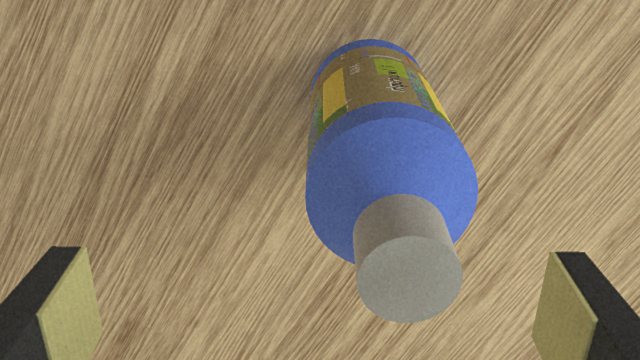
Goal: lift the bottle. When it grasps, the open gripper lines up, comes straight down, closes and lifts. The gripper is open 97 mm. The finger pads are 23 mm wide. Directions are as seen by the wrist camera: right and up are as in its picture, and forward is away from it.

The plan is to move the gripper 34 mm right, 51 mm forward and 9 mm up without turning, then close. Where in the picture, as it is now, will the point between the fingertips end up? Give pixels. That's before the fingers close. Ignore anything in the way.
(430, 232)

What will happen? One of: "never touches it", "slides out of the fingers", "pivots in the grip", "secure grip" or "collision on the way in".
secure grip

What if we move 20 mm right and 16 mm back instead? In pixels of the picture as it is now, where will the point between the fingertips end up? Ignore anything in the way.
(421, 309)

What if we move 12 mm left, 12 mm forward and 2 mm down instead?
(266, 293)

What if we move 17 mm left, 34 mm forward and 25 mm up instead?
(258, 179)
